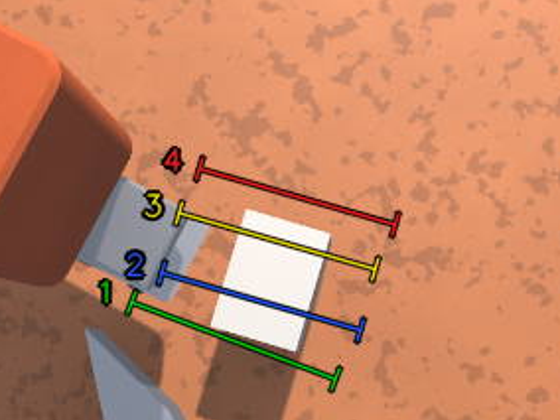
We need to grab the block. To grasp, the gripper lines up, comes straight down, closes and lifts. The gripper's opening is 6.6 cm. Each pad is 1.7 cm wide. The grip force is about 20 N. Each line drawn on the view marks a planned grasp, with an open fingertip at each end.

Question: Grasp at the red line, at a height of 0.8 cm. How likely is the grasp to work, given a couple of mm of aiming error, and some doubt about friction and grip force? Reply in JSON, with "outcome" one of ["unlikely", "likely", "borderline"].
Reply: {"outcome": "unlikely"}
